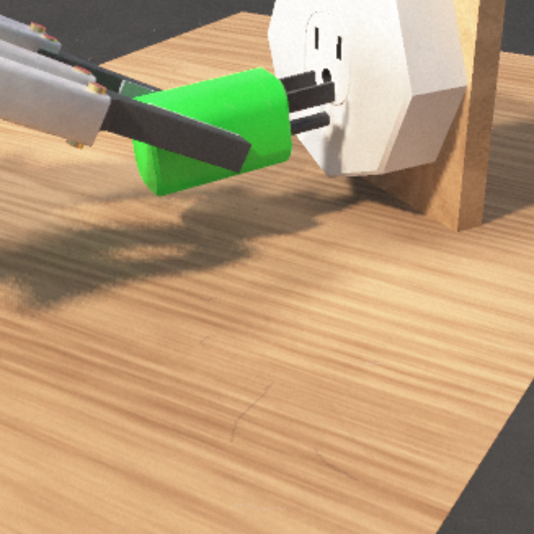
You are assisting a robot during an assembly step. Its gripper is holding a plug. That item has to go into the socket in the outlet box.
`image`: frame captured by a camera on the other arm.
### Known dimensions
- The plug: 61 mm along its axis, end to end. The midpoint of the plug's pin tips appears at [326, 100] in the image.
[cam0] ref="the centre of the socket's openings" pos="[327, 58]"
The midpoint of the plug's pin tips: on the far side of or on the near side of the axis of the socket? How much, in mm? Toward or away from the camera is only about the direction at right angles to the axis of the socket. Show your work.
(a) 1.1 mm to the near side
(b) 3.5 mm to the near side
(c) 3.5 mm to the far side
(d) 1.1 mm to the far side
Tip at [326, 100], socket at [327, 58]
Gap along the axis ≈ 5.1 mm
Pushed straight in, it lands at [339, 98]
Its miss has a component of 6.0 px to the near side
Scale that way ≈ 1.73 px/mm
Offset = 6.0 / 1.73 = 3.5 mm
Answer: b
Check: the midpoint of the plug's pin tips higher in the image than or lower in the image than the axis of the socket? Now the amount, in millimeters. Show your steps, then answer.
Tip at [326, 100], socket at [327, 58]
Gap along the axis ≈ 5.1 mm
Pushed straight in, it lands at [339, 98]
Its miss has a component of 40.9 px toward the bottom of the picture
Scale that way ≈ 3.19 px/mm
Offset = 40.9 / 3.19 = 12.8 mm
Answer: 12.8 mm lower
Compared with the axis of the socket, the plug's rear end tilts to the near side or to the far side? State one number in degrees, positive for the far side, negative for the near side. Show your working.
Tip at [326, 100]
50 mm back along its center line: [176, 139]
If it were straight, that would be at [182, 127]
The difference has a component of 9.7 px to the far side
At about 1.39 px/mm, that's 9.7 / 1.39 = 7.0 mm
Its rear end leans asin(7.0 / 50) = 8° that way, so its tip points to the near side
Answer: +8
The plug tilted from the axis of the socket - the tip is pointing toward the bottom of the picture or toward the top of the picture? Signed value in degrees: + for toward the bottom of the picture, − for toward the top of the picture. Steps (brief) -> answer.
Tip at [326, 100]
50 mm back along its center line: [176, 139]
If it were straight, that would be at [182, 127]
The difference has a component of 11.8 px toward the bottom of the picture
At about 3.43 px/mm, that's 11.8 / 3.43 = 3.4 mm
Its rear end leans asin(3.4 / 50) = 4° that way, so its tip points toward the top of the picture
Answer: -4
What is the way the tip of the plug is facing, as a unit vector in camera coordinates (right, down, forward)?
[0.90, -0.27, 0.34]
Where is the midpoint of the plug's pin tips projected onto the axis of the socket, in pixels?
[313, 61]
